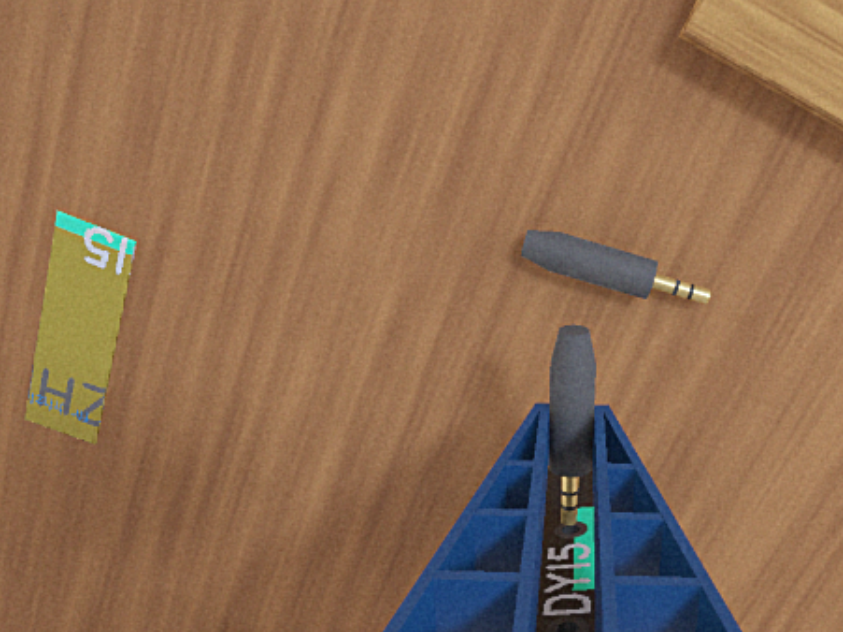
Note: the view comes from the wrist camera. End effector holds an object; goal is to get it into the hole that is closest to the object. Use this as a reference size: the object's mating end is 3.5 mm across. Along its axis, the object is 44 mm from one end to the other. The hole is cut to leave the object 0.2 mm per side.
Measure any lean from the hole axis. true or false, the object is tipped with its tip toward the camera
false
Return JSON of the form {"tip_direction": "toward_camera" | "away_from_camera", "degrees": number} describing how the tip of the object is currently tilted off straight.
{"tip_direction": "away_from_camera", "degrees": 5.0}
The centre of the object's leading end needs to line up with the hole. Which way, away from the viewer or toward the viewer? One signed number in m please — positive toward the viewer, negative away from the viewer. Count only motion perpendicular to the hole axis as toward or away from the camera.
+0.0006
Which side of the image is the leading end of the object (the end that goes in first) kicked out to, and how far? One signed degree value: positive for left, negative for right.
6.6°
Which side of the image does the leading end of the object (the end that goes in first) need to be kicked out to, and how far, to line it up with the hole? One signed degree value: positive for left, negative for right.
-6.6°
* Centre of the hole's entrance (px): [570, 529]
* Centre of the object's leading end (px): [568, 522]
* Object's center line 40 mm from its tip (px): [573, 349]
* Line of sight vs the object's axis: 55.7 degrees
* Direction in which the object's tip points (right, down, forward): [-0.02, 0.89, 0.45]
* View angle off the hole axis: 59.9 degrees
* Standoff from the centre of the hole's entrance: 0.0014 m
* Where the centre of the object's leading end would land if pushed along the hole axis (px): [569, 528]
